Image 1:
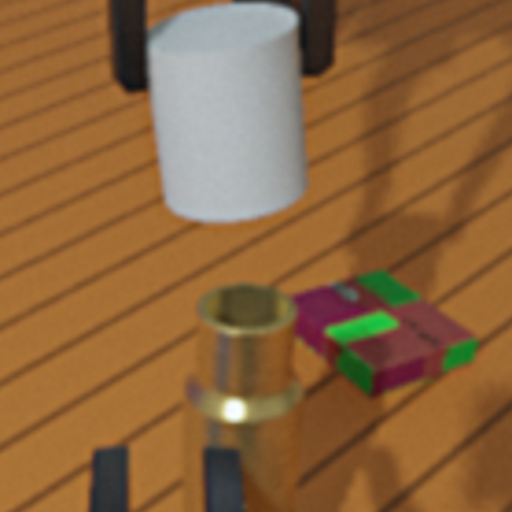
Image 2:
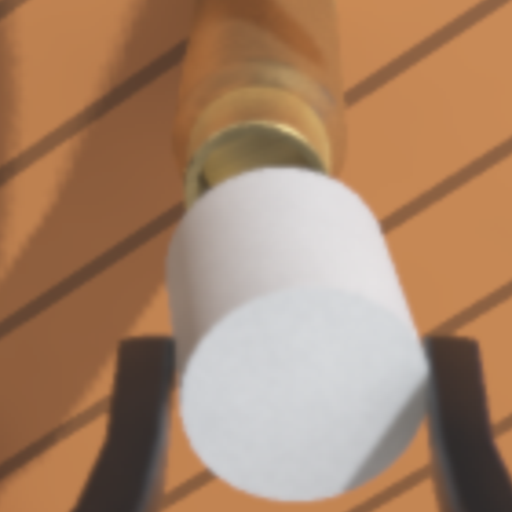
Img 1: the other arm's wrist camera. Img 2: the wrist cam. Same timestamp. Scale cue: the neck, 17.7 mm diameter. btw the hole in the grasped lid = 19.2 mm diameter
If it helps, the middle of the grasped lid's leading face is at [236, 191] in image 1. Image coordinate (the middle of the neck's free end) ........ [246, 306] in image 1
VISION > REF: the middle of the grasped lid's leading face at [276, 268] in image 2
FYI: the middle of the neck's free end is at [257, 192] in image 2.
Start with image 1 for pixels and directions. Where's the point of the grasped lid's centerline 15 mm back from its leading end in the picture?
[227, 102]
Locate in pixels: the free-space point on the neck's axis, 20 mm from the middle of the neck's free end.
[250, 201]
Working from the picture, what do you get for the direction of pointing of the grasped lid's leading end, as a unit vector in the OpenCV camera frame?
[0.13, 0.81, 0.57]
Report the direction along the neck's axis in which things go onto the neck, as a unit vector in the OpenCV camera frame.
[0.01, 0.79, 0.61]
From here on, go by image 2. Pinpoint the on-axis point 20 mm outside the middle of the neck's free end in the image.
[253, 259]
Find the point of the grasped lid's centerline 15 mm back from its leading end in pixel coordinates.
[291, 336]
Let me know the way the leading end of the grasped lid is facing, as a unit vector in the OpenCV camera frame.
[-0.11, -0.51, 0.85]
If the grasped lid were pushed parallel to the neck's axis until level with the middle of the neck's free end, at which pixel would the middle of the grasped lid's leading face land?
[277, 193]
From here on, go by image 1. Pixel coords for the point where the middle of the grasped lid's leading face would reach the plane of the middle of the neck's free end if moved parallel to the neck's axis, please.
[233, 307]
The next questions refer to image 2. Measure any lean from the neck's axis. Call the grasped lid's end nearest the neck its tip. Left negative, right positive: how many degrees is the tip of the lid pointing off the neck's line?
-6.7°
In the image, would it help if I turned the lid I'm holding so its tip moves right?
Yes
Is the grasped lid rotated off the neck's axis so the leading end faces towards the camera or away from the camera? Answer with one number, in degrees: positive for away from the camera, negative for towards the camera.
-3.8
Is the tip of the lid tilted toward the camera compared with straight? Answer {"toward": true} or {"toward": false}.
{"toward": true}
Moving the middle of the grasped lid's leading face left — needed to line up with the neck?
Yes
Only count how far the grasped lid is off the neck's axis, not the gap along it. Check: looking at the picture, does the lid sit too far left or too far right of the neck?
Too far right
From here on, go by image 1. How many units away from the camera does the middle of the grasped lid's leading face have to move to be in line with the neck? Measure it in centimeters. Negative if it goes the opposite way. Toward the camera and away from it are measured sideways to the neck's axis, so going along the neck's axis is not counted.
0.06
